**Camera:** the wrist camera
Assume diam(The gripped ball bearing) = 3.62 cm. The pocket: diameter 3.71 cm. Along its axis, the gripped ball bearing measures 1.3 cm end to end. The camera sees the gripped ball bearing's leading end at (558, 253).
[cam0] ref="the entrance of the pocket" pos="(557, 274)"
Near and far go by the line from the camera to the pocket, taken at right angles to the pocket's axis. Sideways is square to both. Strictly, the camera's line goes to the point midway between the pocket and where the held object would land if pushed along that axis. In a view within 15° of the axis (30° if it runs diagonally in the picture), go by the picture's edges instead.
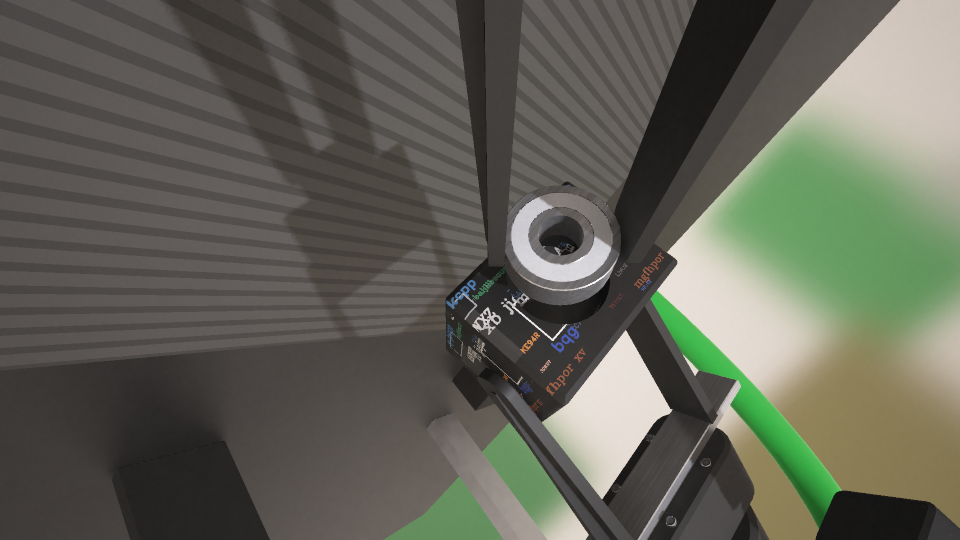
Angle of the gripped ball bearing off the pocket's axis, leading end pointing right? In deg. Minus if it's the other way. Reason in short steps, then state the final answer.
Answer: Leading end at (558, 253)
10 mm back along its center line: (560, 239)
If it were straight, that would be at (565, 238)
The difference has a component of 3.8 px left
At about 3.25 px/mm, that's 3.8 / 3.25 = 1.2 mm
Its rear end leans asin(1.2 / 10) = 7° that way, so its leading end points right
=> 7
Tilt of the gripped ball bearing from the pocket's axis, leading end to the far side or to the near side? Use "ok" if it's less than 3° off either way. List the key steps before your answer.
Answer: Leading end at (558, 253)
10 mm back along its center line: (560, 239)
If it were straight, that would be at (565, 238)
The difference has a component of 2.9 px to the near side
At about 2.74 px/mm, that's 2.9 / 2.74 = 1.1 mm
Its rear end leans asin(1.1 / 10) = 6° that way, so its leading end points to the far side
=> Far side
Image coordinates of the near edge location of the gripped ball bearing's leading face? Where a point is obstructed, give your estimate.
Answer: (535, 300)
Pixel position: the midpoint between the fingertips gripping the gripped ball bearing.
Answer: (558, 248)
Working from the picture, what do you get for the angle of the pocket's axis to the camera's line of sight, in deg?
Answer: 29
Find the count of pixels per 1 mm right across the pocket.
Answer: 2.9
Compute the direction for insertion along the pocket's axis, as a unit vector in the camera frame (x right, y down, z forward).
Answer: [-0.07, 0.43, 0.90]
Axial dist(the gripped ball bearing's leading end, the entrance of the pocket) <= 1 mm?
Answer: No
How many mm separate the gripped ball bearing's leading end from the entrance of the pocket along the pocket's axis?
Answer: 12.3 mm
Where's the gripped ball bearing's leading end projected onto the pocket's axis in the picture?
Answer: (566, 258)
